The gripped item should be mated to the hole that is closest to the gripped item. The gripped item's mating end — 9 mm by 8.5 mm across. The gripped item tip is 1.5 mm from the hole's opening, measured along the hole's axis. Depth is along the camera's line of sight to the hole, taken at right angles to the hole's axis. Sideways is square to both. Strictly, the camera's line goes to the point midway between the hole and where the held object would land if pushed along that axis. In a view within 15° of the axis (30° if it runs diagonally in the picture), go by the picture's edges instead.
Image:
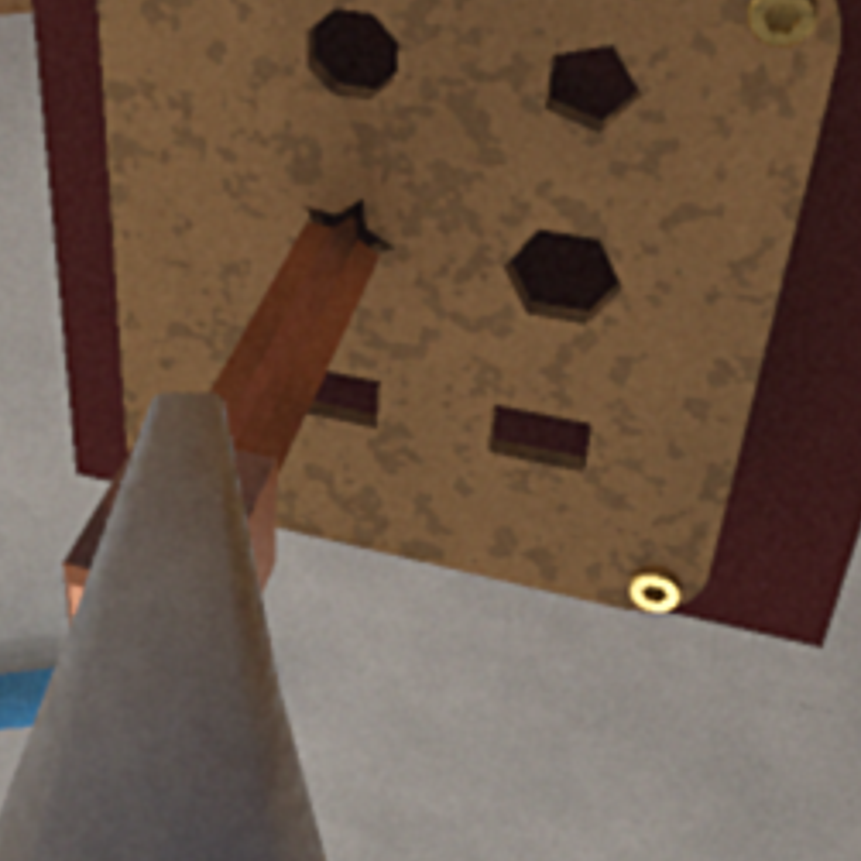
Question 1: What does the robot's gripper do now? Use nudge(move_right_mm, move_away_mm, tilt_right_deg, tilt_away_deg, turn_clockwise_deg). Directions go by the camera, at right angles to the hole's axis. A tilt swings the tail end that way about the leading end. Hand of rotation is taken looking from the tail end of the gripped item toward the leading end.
nudge(0.1, -0.4, 0, 0, 0)
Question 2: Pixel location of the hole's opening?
(344, 239)
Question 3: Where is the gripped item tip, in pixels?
(338, 248)
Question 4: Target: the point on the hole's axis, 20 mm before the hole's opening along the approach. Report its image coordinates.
(291, 341)
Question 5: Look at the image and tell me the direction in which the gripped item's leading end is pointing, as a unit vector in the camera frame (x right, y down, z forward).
[0.32, -0.53, 0.79]
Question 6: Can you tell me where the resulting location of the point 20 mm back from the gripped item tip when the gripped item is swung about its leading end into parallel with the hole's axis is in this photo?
(284, 352)
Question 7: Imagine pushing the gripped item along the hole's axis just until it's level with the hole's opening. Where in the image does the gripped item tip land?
(342, 241)
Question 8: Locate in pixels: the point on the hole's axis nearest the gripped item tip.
(340, 246)
